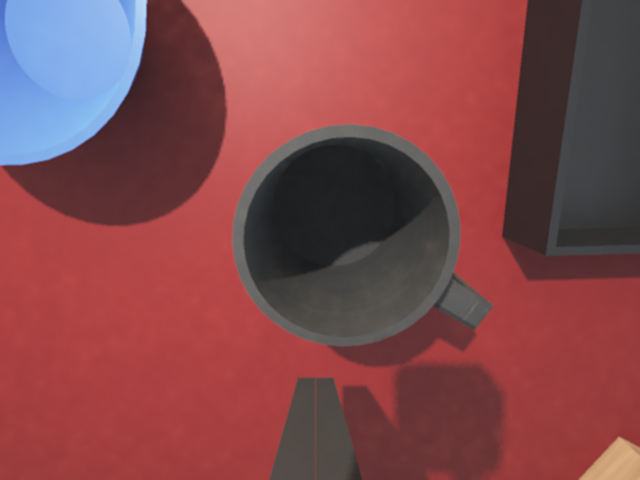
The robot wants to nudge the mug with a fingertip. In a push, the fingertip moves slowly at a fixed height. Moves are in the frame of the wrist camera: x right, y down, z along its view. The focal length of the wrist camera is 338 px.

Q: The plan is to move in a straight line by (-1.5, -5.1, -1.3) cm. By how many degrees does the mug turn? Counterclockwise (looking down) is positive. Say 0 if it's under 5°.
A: -35

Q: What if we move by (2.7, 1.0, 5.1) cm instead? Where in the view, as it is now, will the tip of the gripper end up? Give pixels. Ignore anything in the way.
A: (367, 369)

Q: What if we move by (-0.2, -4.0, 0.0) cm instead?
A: (309, 290)

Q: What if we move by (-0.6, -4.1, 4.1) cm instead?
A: (304, 277)
